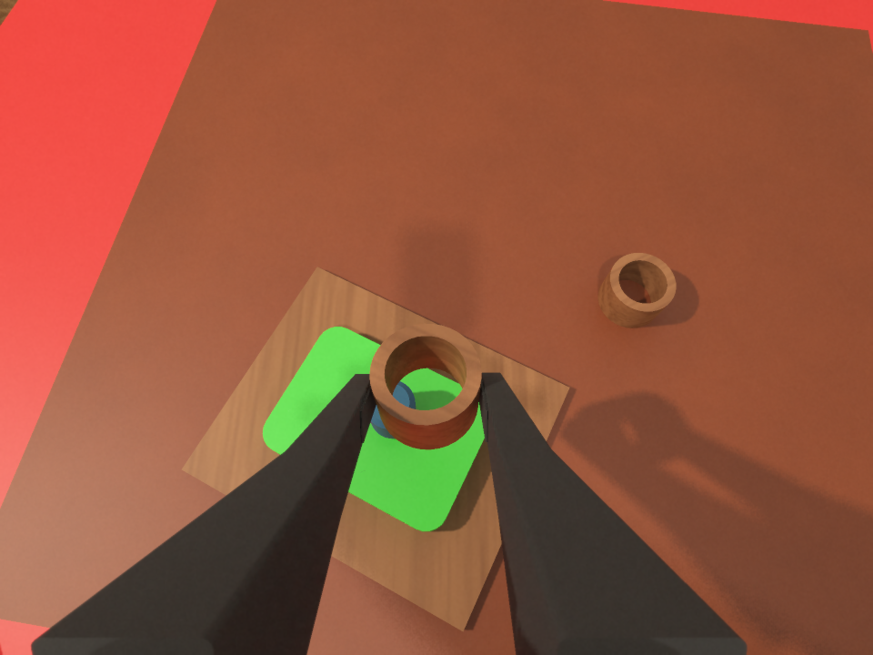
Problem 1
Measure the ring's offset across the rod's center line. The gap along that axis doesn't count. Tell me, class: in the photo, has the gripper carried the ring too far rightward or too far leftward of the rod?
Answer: It has carried it too far rightward.
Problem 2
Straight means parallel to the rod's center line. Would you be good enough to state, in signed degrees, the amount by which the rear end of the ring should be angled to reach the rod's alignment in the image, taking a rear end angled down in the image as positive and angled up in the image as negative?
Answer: +8°
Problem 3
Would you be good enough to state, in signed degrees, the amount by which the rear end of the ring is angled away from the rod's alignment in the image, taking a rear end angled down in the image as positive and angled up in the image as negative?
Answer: -8°
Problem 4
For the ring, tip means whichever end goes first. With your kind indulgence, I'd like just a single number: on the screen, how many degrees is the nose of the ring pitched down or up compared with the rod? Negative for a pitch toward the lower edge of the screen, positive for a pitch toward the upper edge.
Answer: -8°
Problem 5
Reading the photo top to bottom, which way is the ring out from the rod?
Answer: Toward the bottom
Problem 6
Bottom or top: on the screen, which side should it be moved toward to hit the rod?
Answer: top
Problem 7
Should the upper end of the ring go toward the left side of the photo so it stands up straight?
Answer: No
